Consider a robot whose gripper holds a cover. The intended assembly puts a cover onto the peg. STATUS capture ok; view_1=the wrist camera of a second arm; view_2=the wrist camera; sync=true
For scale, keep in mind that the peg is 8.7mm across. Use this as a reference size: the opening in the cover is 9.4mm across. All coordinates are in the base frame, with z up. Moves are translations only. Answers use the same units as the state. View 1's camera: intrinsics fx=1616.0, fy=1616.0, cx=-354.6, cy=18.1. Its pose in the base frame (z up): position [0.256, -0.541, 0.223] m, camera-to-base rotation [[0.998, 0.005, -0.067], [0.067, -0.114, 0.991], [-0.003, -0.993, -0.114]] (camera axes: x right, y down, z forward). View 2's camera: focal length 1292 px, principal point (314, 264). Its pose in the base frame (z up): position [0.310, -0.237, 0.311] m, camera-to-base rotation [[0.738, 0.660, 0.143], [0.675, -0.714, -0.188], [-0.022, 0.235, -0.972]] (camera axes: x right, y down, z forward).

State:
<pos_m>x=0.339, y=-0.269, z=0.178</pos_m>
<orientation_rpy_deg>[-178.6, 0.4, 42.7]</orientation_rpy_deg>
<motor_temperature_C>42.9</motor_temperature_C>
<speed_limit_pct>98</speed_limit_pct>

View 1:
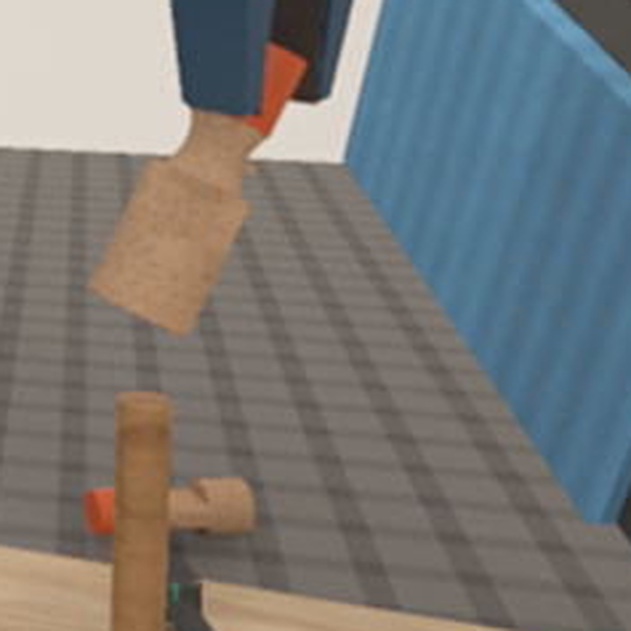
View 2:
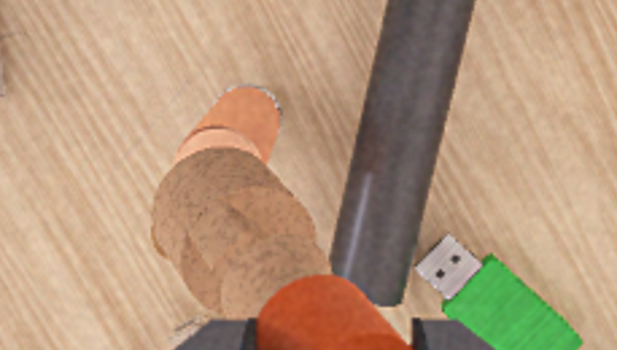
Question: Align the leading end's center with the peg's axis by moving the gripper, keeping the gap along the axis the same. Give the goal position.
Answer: x=0.339, y=-0.278, z=0.178
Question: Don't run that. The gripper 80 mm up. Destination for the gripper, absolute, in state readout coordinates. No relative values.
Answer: x=0.339, y=-0.269, z=0.258
